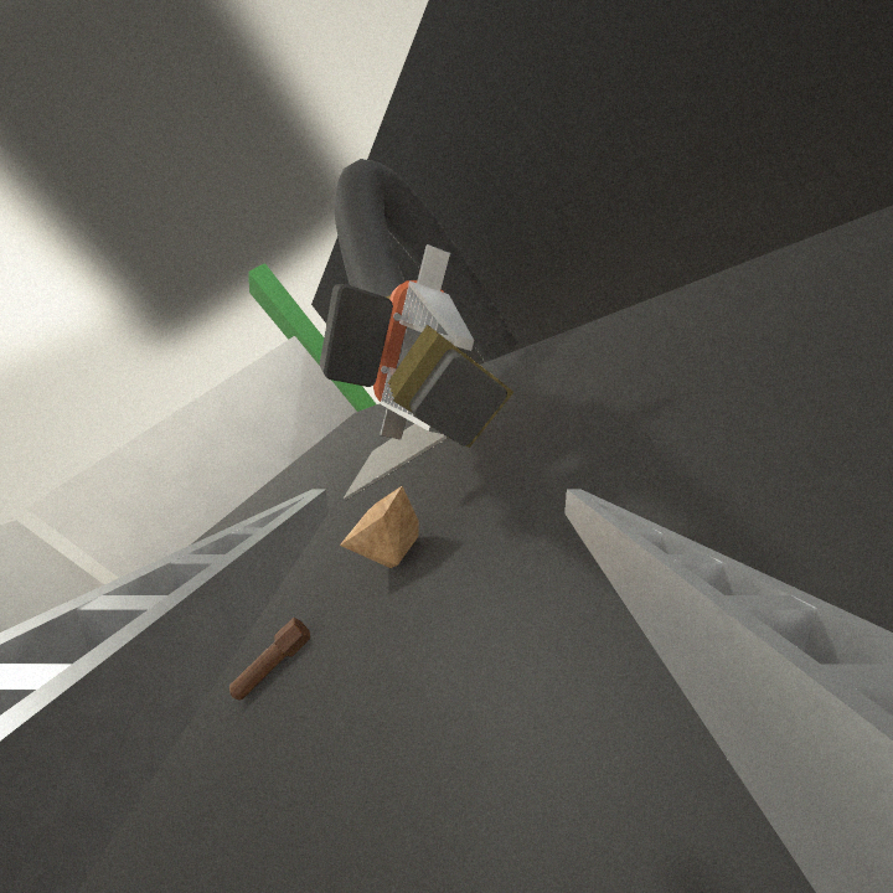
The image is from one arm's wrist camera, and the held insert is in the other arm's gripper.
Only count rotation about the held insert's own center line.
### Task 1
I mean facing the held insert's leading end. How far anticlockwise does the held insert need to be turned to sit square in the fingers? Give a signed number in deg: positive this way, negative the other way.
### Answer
+19

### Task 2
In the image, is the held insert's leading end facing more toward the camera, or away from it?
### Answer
toward

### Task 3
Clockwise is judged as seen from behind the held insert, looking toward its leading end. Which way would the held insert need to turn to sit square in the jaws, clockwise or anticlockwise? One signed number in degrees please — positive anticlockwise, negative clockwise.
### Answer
-19

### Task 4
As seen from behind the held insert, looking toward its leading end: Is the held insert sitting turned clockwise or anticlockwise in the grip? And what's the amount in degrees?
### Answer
anticlockwise, 19°

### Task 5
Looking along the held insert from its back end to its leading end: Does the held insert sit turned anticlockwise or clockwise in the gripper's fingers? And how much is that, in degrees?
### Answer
anticlockwise, 19°
